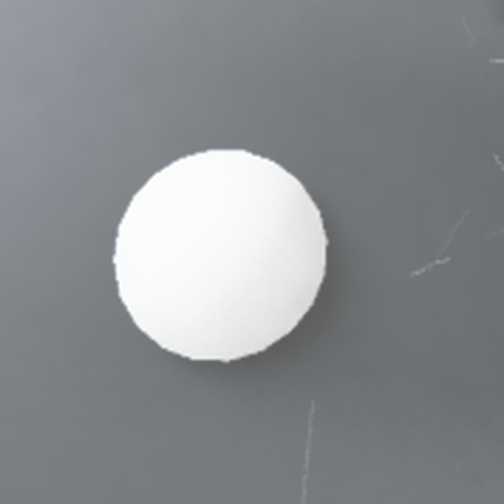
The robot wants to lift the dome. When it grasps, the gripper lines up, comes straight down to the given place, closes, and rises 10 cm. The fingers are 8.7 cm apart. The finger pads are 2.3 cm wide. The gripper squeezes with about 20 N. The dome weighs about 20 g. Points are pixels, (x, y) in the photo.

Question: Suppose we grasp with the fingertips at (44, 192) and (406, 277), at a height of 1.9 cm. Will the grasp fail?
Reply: Yes
